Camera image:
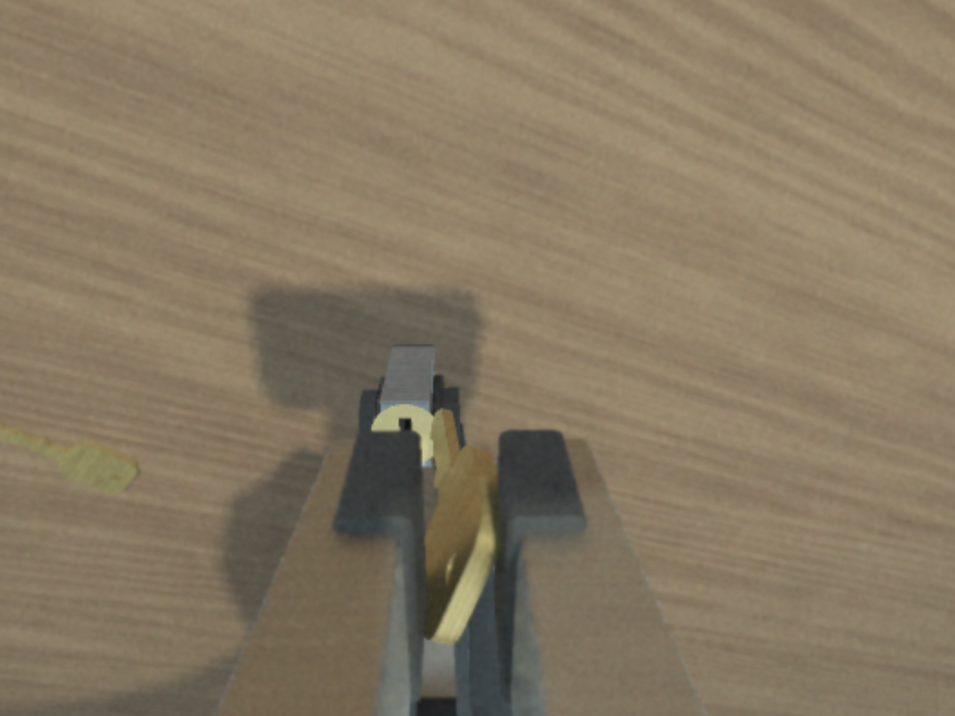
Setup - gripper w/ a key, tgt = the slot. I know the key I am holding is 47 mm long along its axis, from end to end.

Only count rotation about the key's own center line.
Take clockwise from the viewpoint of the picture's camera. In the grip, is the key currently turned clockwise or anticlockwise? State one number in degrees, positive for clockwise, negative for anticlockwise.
20.3
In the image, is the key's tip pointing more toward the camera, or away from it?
Away
